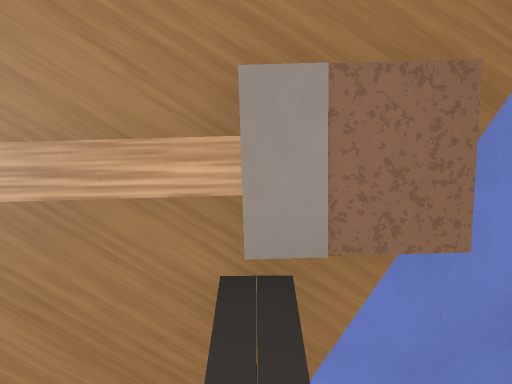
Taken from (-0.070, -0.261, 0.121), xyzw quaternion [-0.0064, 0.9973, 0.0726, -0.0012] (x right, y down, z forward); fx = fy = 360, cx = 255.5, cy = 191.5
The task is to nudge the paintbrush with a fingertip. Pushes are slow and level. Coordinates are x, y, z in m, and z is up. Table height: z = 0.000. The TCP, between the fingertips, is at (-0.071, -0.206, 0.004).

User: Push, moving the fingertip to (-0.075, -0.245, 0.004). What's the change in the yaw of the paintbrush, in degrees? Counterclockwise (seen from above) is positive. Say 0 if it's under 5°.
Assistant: 0

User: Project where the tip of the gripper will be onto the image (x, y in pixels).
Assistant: (270, 187)

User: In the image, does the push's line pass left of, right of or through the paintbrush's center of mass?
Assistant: Through it
